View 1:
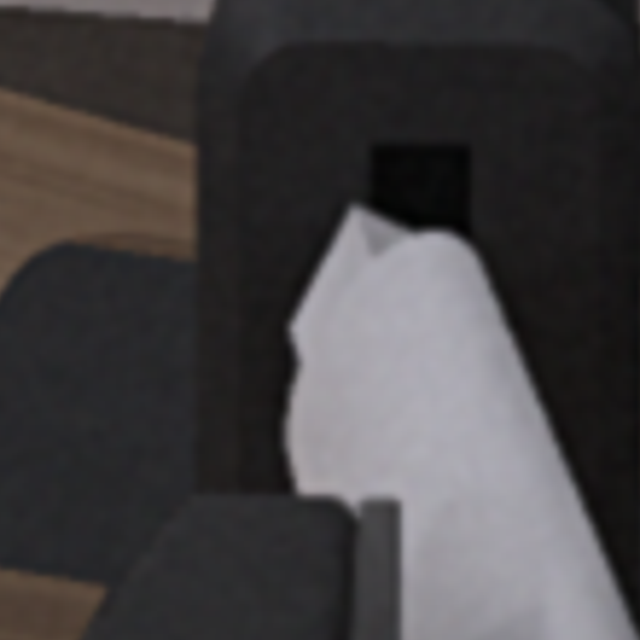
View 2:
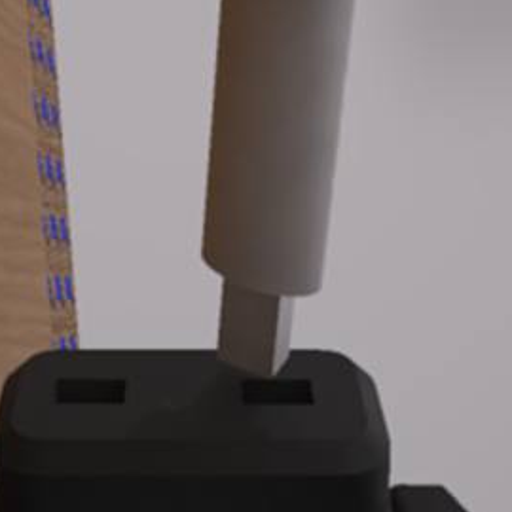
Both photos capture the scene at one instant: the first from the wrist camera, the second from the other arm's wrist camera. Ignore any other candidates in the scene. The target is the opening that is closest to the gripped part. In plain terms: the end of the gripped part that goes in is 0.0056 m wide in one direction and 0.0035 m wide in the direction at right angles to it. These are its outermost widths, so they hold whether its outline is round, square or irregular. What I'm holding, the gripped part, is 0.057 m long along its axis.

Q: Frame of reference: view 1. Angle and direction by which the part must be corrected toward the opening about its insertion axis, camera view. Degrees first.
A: 28° counterclockwise
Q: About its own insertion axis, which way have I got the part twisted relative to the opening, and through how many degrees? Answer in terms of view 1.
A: Clockwise, through 28 degrees.
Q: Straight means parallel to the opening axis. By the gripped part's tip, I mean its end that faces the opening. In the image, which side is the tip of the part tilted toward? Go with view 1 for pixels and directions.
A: Left
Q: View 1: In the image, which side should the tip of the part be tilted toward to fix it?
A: Right
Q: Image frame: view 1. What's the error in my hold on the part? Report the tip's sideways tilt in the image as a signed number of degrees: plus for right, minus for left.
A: -9°
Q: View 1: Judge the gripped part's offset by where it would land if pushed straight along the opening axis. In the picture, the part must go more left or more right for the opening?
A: More right
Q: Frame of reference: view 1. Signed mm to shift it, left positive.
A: -2.2 mm
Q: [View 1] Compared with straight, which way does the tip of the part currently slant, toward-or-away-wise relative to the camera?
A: Away from the camera
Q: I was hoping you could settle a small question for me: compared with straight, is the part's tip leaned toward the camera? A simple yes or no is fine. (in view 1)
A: No
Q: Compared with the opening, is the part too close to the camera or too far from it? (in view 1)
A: Too far
